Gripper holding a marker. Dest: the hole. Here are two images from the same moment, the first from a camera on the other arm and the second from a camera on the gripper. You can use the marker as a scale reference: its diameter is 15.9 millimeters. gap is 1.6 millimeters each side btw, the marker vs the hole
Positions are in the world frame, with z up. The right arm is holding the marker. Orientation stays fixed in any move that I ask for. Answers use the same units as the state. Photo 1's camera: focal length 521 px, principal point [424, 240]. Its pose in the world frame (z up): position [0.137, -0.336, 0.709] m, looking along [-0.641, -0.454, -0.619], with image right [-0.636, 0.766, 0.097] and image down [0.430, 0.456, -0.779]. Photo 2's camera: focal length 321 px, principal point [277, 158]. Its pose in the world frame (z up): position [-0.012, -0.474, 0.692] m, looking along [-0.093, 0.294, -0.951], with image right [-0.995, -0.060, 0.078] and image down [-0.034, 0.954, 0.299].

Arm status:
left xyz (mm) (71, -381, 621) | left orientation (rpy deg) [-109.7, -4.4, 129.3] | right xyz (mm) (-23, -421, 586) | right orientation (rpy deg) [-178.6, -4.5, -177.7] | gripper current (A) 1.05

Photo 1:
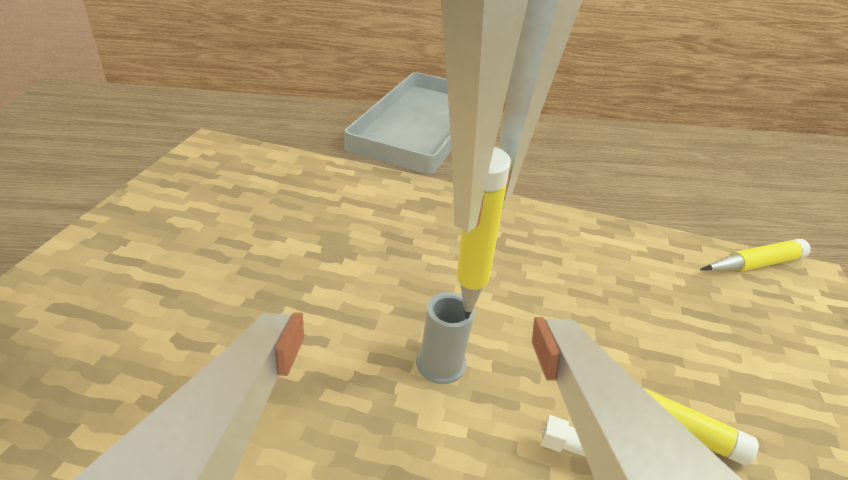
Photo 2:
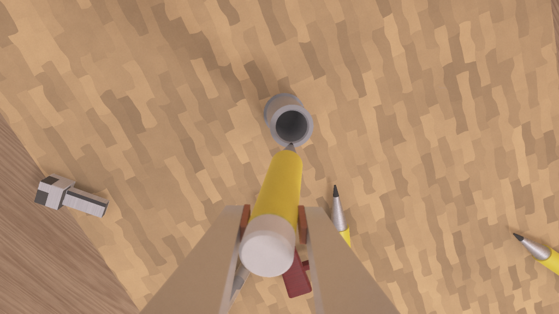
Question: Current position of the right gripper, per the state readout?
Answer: (-23, -421, 586)
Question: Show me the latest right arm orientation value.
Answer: [-178.6, -4.5, -177.7]
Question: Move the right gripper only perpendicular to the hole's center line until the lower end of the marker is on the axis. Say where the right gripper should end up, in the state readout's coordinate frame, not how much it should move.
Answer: (-22, -431, 586)
